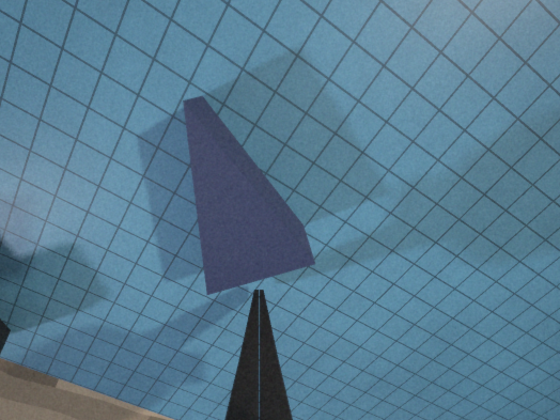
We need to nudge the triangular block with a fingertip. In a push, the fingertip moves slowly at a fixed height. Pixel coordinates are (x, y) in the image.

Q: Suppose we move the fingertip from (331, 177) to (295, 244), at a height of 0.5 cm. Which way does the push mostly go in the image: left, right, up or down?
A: down

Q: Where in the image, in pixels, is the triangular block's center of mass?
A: (241, 211)

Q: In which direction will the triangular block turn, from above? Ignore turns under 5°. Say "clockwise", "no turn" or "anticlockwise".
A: clockwise
